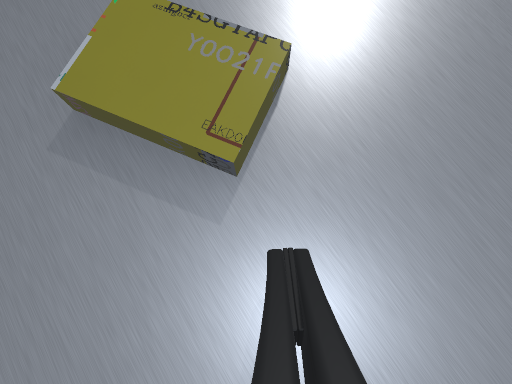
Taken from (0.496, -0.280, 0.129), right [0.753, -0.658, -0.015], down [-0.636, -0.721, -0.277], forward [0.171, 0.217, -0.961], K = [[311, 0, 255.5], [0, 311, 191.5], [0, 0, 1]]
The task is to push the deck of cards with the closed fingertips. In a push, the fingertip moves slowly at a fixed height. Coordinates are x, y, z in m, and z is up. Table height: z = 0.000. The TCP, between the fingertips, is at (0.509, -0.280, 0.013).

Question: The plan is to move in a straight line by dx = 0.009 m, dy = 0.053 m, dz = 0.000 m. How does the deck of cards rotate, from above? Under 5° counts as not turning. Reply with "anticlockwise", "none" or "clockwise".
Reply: none

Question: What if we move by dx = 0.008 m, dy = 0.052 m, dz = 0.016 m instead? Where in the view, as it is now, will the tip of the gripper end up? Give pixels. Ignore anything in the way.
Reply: (209, 125)
